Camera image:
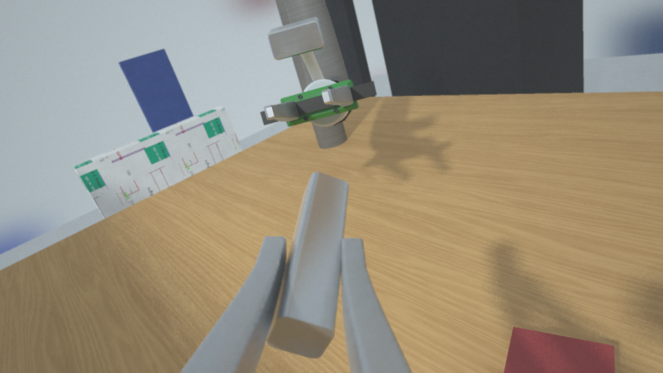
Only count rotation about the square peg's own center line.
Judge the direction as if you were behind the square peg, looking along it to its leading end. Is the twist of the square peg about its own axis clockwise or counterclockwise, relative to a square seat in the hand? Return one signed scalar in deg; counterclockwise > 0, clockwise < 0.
-19
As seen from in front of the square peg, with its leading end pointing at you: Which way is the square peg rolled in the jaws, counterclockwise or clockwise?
Counterclockwise
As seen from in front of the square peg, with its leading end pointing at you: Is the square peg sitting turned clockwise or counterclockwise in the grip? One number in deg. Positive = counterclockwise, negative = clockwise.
19
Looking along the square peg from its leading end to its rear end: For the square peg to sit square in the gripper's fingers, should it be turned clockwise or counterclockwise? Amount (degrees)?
Clockwise, 19 degrees
